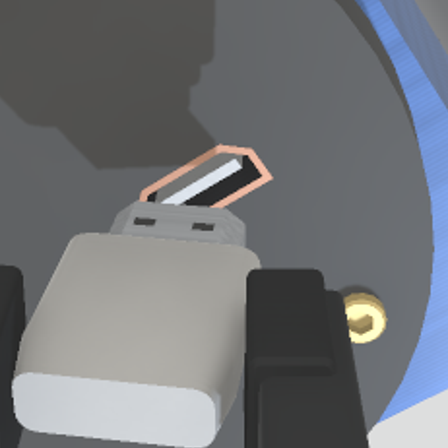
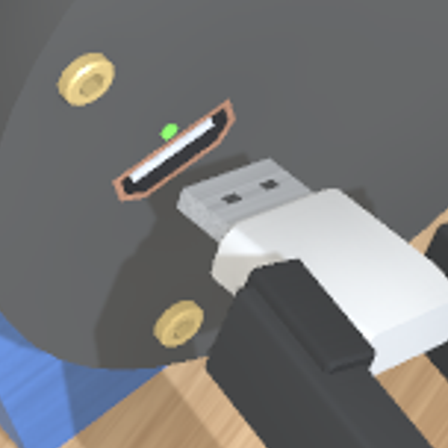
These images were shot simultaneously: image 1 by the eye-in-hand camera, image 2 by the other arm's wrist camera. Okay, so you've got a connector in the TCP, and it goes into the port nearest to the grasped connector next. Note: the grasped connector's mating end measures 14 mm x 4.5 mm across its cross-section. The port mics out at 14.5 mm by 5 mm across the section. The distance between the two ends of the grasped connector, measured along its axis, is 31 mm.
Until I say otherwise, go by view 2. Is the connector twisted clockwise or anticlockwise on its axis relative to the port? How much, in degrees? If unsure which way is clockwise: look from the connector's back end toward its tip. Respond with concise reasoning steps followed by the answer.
Across its tip, its midline runs from [214, 203] to [225, 171]
Matched to the port, that would run from [223, 197] to [216, 177]
So it's rolled about 35° clockwise
Answer: Clockwise, 35 degrees

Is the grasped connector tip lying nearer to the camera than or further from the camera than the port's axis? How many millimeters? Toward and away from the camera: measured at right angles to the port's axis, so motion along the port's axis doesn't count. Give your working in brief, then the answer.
View 2: tip at [219, 187], port at [176, 155]
View 1: tip at [181, 221], port at [197, 190]
Let g be the gap along the axis, d the offset away from view 2's camera, and s the offset to the right in view 2
s ≈ 1.0 mm
In view 2 it looks 6.1 mm out along the axis: 0.84 g + 0.54 d = 6.1
In view 1 it looks -1.1 mm across the axis (right is positive): -0.83 d - 0.56 s = -1.1
Solving: g = 6.8 mm, d = 0.7 mm
Answer: Further, 0.7 mm

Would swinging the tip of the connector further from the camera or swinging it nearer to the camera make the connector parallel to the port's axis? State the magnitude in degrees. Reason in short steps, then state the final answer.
Tip at [219, 187]
30 mm back along its center line: [403, 333]
If it were straight, that would be at [378, 355]
The difference has a component of 3.7 px further from the camera
At about 4.07 px/mm, that's 3.7 / 4.07 = 0.9 mm
Its back end leans asin(0.9 / 30) = 2° that way, so its tip points nearer to the camera
Answer: Further, 2 degrees

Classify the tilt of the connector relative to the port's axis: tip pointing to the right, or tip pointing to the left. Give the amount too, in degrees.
Left, 7 degrees
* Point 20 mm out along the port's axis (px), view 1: [182, 280]
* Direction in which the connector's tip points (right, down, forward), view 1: [0.13, -0.51, 0.85]
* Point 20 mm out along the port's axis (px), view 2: [278, 263]
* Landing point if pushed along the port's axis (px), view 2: [185, 150]
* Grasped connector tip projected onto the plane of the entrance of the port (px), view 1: [187, 192]
